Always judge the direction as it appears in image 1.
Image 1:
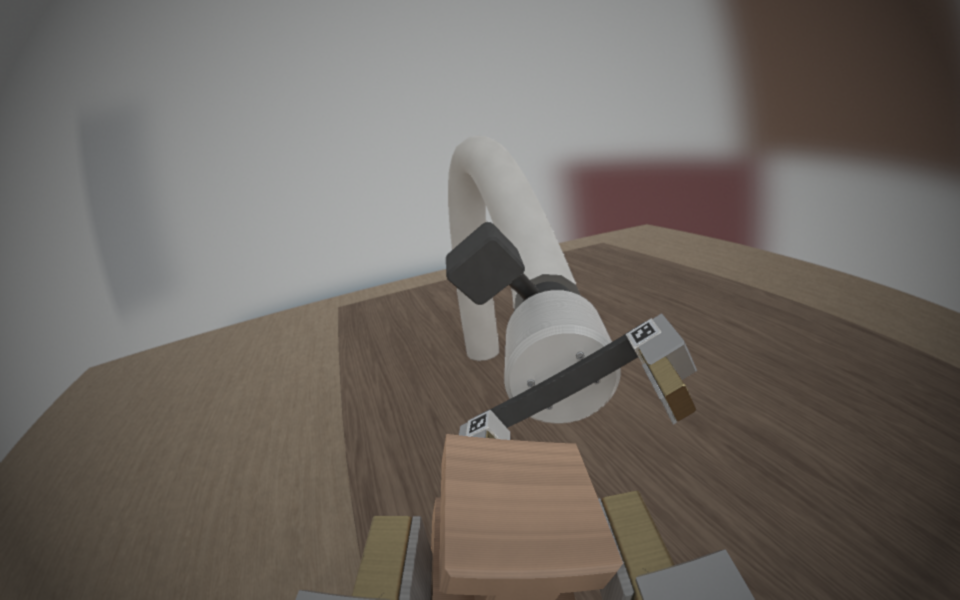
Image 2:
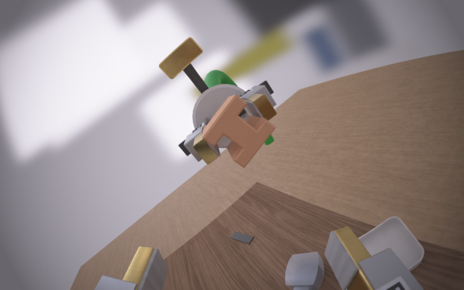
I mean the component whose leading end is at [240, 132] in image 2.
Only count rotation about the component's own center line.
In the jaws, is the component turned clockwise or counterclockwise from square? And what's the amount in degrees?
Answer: clockwise, 15.8°

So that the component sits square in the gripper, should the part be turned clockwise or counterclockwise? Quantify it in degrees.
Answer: counterclockwise, 15.8°

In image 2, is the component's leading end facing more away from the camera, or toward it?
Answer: toward

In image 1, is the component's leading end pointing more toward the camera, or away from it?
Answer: away
